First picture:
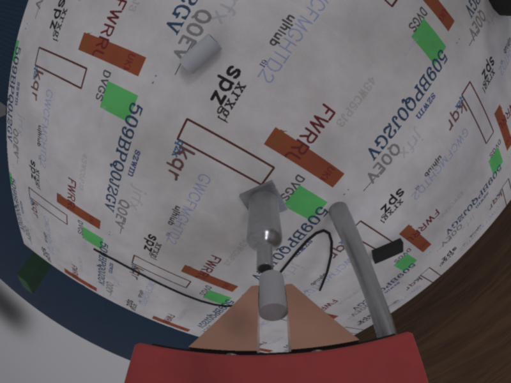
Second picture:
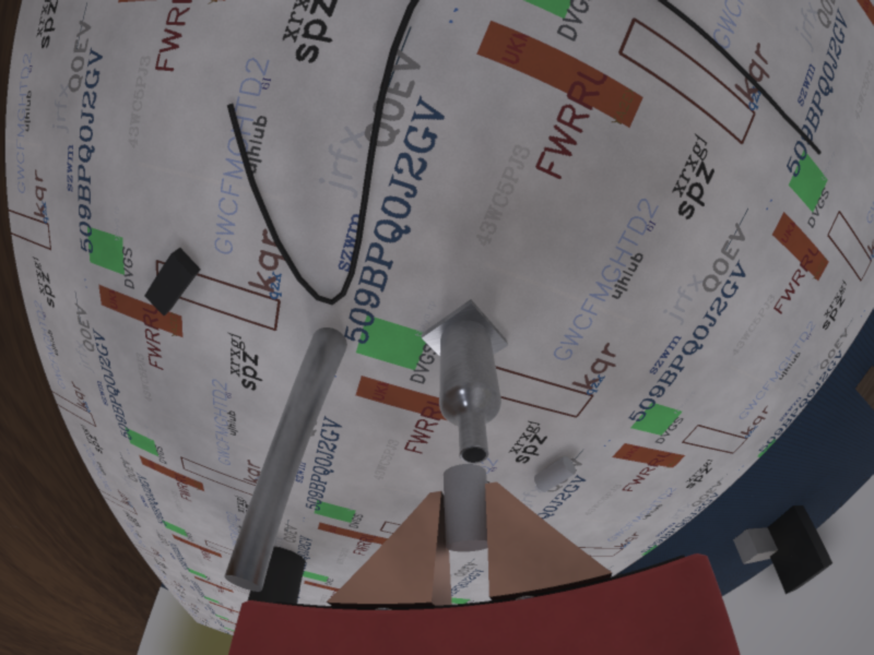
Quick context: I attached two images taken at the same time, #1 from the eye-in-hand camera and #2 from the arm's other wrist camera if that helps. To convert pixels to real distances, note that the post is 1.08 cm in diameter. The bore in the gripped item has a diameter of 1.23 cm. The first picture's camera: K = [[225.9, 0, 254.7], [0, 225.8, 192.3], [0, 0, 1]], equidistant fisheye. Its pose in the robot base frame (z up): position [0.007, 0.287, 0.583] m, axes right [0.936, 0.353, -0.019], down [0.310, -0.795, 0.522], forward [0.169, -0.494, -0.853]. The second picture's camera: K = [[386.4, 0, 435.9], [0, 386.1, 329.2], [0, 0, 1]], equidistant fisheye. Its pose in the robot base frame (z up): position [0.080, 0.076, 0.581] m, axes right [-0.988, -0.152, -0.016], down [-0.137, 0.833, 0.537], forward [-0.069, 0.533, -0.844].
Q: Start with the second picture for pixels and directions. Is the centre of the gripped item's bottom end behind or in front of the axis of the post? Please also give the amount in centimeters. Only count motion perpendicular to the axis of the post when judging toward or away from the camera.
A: behind, 0.02 cm
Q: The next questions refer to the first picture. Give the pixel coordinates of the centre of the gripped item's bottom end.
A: (271, 278)
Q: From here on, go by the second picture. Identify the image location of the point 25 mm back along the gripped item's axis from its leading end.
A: (469, 540)
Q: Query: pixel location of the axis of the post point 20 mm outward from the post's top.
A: (477, 501)
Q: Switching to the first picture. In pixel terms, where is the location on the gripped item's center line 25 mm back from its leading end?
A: (273, 309)
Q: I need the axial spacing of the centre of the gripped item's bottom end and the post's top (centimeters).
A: 0.77 cm
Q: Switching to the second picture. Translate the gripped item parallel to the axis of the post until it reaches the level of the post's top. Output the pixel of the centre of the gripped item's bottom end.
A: (463, 456)
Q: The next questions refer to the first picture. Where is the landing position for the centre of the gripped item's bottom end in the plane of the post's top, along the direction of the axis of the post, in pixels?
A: (270, 269)
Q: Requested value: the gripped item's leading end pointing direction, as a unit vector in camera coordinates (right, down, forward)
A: [0.02, -0.35, 0.94]
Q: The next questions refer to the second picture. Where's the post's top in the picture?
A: (474, 455)
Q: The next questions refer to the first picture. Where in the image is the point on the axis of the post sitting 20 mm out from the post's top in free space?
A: (265, 295)
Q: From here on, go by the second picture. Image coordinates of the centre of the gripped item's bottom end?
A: (464, 473)
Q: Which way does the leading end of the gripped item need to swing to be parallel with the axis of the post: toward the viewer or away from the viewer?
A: away
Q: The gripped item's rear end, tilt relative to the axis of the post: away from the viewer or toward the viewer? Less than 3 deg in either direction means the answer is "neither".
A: away
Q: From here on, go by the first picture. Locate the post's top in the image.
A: (265, 268)
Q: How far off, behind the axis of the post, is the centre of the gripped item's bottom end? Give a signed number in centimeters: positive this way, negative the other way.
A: 0.05
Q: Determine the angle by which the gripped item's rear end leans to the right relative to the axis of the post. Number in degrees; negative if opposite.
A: 1
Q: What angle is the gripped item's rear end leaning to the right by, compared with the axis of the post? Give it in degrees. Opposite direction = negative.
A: 1
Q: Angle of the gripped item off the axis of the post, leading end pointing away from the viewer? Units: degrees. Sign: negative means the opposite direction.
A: 11
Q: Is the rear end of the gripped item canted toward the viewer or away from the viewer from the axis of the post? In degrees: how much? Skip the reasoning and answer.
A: toward, 11 deg
